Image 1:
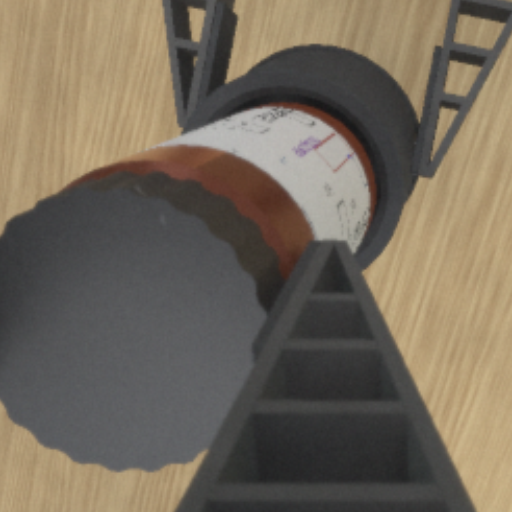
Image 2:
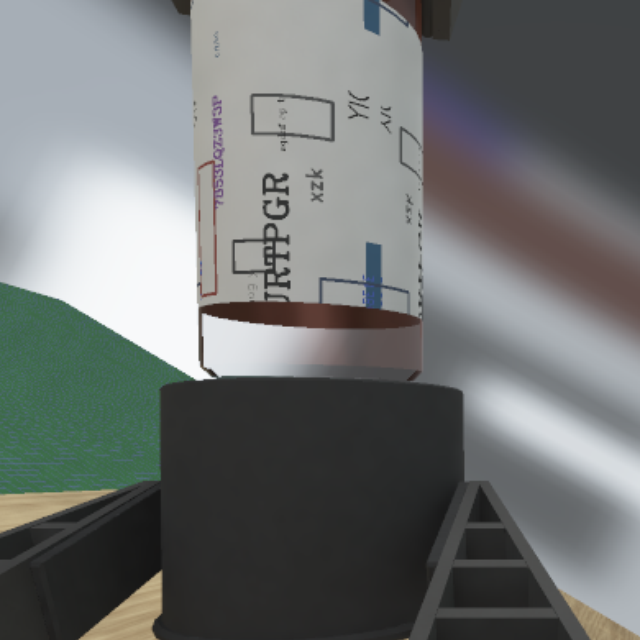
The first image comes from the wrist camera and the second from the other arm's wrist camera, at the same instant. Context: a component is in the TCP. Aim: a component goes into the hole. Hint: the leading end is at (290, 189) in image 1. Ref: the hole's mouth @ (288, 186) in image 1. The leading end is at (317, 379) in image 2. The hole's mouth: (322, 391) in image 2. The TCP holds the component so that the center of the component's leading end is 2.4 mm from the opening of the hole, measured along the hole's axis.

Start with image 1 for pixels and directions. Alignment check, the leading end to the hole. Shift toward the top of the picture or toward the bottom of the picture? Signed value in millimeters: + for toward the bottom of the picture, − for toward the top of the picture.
0.0
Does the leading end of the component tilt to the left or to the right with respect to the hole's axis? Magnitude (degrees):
1° right
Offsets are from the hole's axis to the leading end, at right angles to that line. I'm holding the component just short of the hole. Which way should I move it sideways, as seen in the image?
Left.
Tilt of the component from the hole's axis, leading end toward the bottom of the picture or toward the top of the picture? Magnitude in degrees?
4° down
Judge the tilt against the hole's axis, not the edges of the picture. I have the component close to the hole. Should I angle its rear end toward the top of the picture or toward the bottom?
Bottom
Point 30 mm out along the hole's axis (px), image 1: (256, 224)
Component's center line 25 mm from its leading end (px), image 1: (262, 212)
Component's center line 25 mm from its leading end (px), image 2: (315, 253)
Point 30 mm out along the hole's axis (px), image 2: (321, 243)
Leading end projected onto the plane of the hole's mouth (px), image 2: (317, 391)
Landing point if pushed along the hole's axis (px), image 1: (292, 186)
